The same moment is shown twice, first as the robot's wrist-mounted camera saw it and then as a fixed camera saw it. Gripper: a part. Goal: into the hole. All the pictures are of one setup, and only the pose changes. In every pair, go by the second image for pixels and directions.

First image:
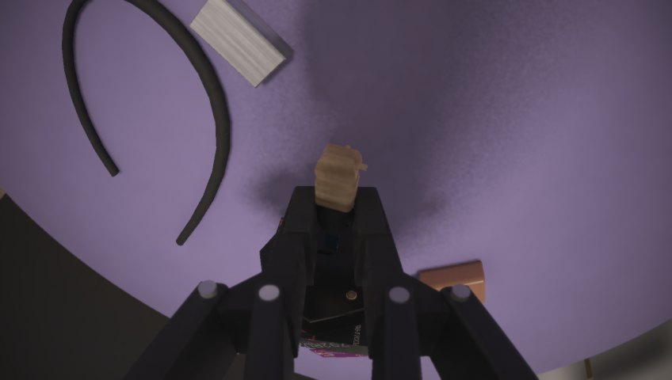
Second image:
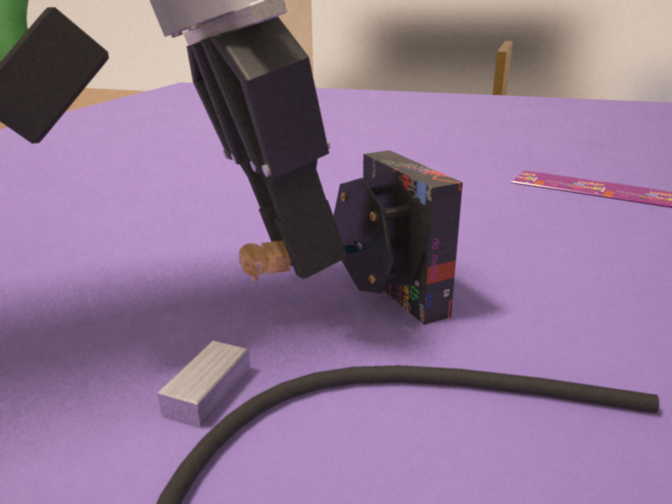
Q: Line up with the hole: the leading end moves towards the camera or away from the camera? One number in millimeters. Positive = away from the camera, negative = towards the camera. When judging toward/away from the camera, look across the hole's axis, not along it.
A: -3

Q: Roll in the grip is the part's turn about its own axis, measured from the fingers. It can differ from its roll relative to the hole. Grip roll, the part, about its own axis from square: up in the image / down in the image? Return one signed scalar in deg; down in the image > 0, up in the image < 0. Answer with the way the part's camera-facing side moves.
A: 16

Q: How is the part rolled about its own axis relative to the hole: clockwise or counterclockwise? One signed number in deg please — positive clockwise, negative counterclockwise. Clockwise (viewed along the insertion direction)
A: 8

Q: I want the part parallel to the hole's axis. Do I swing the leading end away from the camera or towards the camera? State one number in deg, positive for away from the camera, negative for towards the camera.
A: 1
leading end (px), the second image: [355, 248]
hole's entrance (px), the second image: [358, 244]
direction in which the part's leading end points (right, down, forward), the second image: [0.92, -0.10, 0.37]

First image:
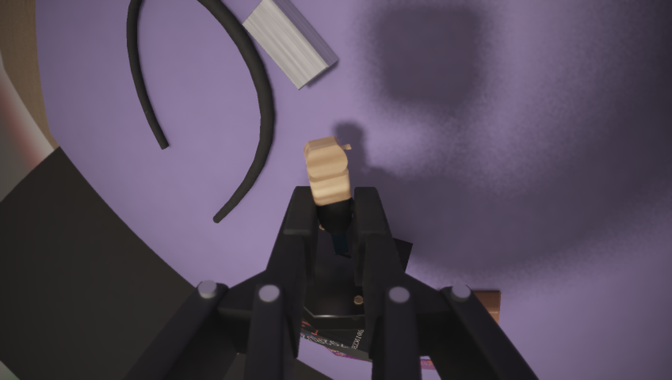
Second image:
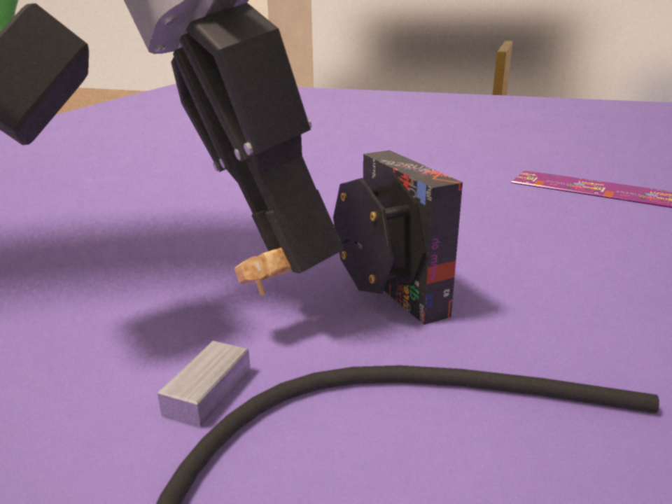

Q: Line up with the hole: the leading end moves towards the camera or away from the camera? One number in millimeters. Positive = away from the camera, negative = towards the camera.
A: 1

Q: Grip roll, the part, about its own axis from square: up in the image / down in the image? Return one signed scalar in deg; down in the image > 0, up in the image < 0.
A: -13

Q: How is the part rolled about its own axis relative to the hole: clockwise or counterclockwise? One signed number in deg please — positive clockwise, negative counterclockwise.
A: -34

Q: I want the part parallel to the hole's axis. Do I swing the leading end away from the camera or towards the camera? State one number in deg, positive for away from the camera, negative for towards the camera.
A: -7
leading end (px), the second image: [347, 241]
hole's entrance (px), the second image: [358, 244]
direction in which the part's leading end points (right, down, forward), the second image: [0.82, -0.26, 0.50]
